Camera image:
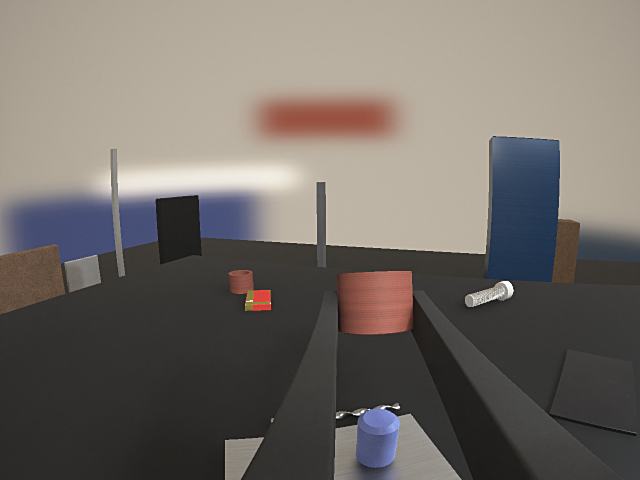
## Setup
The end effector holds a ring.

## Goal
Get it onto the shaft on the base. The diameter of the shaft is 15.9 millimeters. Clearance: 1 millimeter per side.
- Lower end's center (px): [375, 329]
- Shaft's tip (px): [379, 417]
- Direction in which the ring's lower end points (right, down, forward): [0.03, 0.99, -0.14]
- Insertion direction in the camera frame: [0.01, 0.99, 0.16]
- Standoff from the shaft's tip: 35.6 mm
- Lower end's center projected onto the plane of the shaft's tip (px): [370, 412]
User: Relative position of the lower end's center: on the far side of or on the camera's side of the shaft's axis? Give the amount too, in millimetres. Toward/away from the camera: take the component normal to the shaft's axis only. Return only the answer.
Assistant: 3.3 mm to the far side
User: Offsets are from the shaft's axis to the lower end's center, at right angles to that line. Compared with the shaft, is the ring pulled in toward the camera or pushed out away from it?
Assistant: Pushed out
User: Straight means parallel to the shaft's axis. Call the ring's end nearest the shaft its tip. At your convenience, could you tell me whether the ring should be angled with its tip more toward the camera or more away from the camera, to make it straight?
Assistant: Away
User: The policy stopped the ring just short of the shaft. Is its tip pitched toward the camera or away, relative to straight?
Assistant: Its tip is pitched toward the camera.
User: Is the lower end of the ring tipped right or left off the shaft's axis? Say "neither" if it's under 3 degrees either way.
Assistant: Right
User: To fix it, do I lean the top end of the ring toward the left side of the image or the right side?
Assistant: Right side
